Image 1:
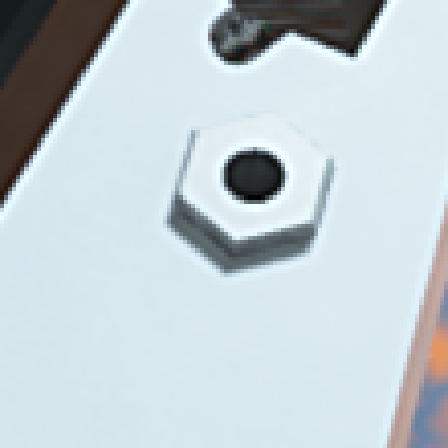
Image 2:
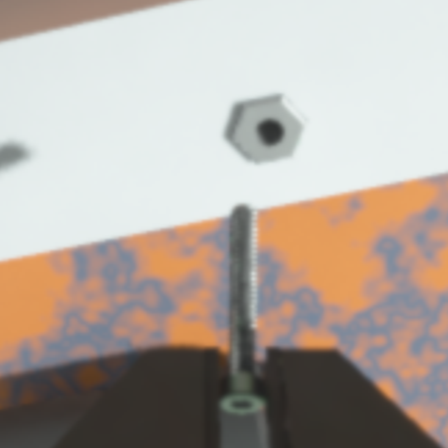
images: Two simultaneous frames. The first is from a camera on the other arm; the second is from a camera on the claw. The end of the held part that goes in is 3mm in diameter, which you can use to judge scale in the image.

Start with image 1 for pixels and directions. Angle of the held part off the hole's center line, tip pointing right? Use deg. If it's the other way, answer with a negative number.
-23

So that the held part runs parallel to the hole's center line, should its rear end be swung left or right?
left

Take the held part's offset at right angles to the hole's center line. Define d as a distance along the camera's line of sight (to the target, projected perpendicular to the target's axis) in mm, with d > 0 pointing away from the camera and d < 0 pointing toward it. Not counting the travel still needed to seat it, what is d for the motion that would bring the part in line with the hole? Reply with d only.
3.5

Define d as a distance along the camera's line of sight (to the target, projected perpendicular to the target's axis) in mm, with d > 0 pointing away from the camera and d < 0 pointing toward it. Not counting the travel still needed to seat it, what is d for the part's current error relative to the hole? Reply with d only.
-3.5

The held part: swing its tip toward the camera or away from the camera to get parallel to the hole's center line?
toward
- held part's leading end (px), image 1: (233, 40)
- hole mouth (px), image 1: (253, 175)
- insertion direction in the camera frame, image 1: [-0.09, 0.53, 0.84]
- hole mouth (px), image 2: (269, 132)
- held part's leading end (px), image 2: (243, 210)
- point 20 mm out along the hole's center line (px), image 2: (277, 210)
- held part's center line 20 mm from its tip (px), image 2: (241, 371)
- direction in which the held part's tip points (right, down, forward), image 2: [0.02, -0.90, 0.44]
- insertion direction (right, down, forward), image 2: [0.00, -0.61, 0.79]
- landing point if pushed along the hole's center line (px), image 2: (239, 135)
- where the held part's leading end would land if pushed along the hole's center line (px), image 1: (230, 229)
